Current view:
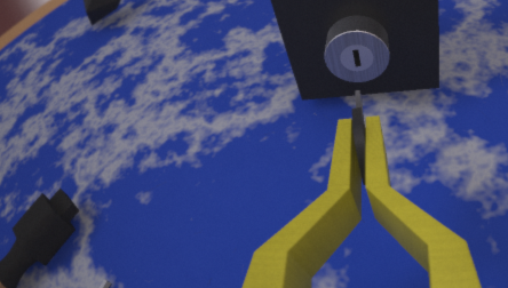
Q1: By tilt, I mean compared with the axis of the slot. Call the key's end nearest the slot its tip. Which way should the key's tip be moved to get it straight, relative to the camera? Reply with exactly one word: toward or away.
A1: toward
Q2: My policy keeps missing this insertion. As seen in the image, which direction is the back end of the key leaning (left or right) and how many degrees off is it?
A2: Right, 2.1 degrees
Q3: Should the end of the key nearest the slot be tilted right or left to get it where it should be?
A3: right
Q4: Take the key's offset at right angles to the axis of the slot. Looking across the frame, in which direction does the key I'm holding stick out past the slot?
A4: To the right.
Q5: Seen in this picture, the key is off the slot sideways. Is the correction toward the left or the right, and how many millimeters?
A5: Toward the left, 1.4 mm
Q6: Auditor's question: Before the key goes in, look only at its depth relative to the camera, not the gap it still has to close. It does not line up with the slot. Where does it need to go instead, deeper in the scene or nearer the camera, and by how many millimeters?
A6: Nearer the camera, 3.3 mm
